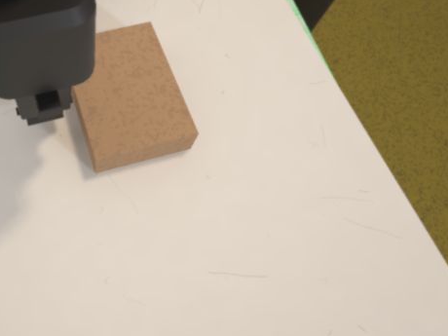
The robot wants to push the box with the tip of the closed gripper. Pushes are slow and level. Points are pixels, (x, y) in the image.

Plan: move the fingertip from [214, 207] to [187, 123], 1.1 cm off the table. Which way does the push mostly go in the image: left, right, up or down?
up

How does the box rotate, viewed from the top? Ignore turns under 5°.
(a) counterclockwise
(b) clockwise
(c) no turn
a
